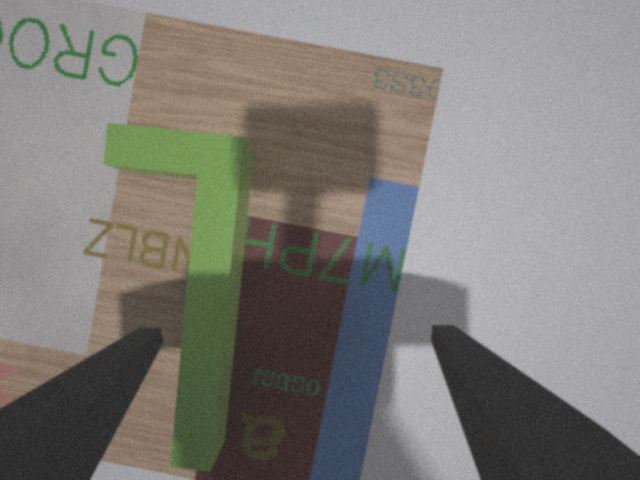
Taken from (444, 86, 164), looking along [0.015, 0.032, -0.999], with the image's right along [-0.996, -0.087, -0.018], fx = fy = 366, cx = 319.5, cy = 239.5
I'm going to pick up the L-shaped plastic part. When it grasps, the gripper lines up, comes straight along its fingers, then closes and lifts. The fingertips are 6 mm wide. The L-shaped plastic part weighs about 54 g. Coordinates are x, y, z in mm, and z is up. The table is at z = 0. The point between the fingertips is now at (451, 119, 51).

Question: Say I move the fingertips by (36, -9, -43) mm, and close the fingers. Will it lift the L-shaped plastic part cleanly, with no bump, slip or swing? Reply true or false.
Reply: true

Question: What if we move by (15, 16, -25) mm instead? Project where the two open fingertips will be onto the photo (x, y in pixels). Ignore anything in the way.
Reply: (148, 353) and (368, 352)

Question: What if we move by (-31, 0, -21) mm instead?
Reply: (269, 325) and (499, 323)
